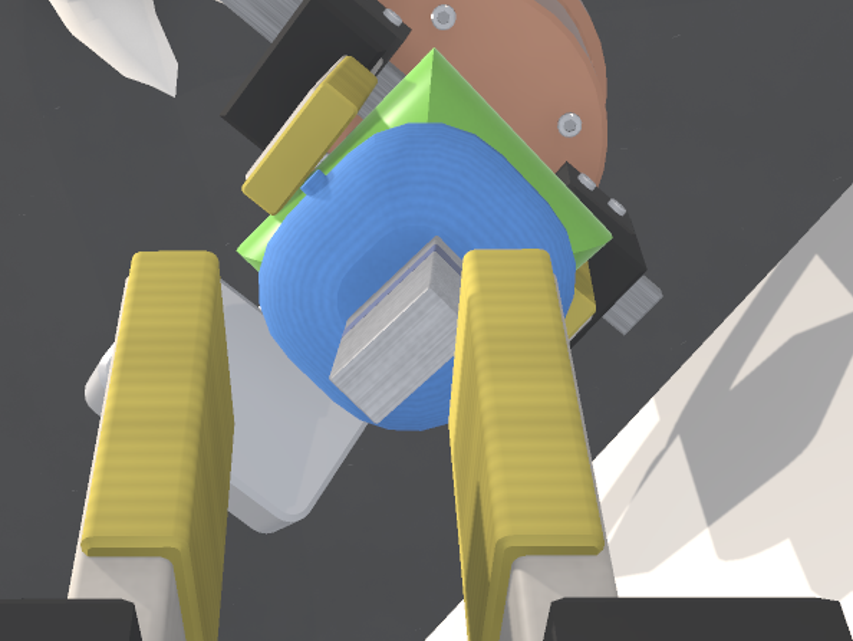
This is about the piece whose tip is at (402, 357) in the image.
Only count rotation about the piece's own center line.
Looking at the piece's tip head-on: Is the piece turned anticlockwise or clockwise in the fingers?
clockwise
